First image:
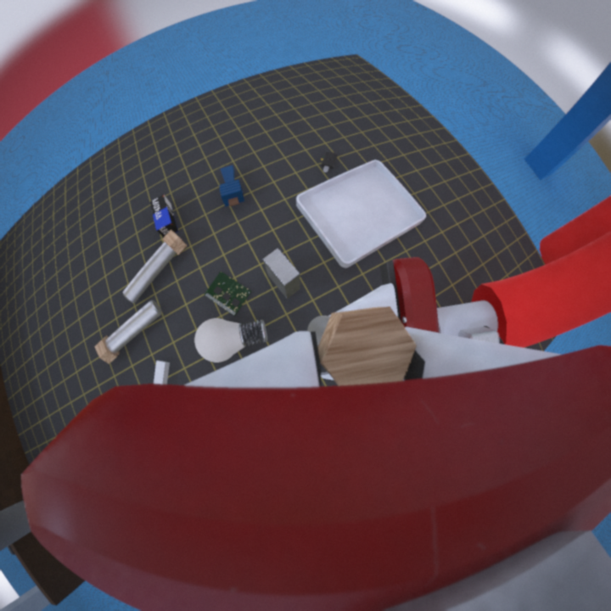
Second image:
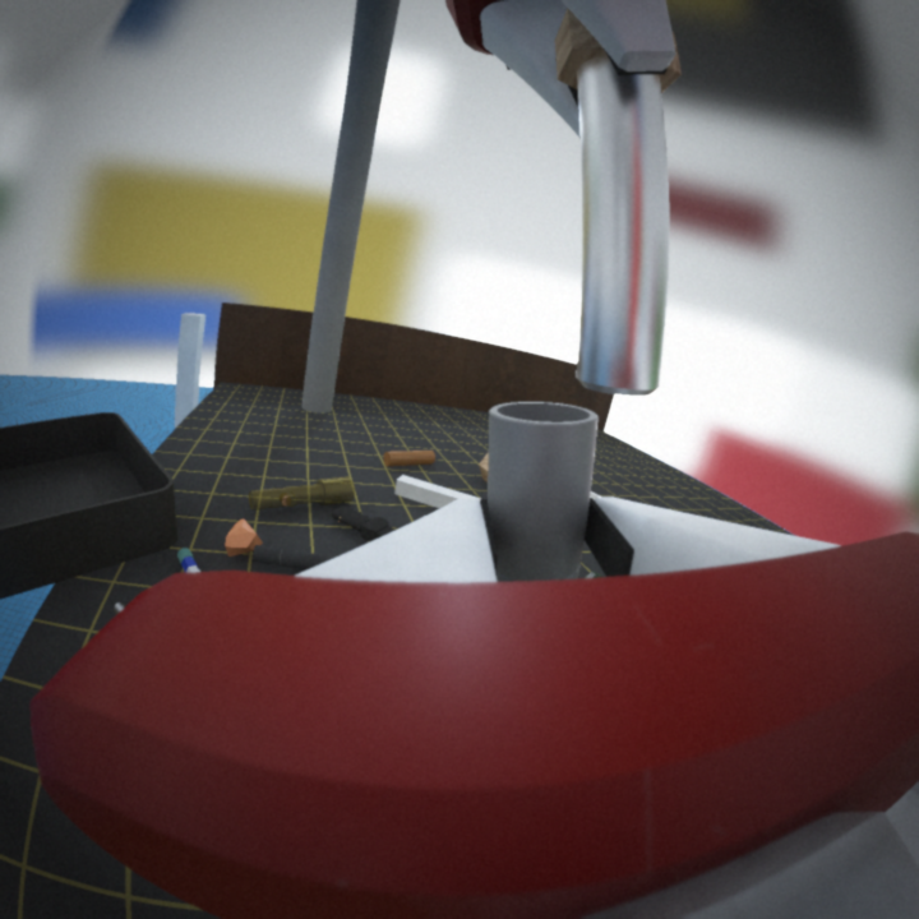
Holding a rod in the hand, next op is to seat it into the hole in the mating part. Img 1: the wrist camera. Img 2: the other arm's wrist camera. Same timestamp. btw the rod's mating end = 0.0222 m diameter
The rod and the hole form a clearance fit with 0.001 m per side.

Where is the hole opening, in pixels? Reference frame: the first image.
[322, 356]

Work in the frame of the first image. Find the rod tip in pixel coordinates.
[322, 331]

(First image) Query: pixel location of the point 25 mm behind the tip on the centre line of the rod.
[329, 334]

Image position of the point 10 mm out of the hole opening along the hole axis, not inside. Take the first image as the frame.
[323, 359]

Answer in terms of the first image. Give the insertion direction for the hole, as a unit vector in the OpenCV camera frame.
[-0.05, 0.00, 1.00]

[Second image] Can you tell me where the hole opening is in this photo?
[543, 411]

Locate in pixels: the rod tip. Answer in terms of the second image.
[617, 388]

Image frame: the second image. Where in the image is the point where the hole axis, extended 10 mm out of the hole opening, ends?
[545, 373]

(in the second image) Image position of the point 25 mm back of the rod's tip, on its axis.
[624, 292]

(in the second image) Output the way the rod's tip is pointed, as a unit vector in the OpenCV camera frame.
[-0.01, 0.94, 0.35]

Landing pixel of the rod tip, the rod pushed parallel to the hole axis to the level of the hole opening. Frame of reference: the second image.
[615, 414]

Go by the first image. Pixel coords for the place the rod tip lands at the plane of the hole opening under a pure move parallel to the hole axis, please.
[321, 330]

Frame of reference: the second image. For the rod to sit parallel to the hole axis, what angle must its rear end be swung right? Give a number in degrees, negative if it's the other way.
-1

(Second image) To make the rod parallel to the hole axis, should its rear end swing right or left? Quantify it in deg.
1 deg left

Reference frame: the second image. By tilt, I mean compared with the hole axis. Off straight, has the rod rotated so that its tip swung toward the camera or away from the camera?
Away from the camera

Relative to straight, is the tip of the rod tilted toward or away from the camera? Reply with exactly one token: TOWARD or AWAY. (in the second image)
AWAY

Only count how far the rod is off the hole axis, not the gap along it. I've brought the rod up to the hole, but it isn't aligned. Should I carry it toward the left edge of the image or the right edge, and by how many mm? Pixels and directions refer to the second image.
The left edge, 19 mm

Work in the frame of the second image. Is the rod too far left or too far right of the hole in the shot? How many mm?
Right, 19 mm
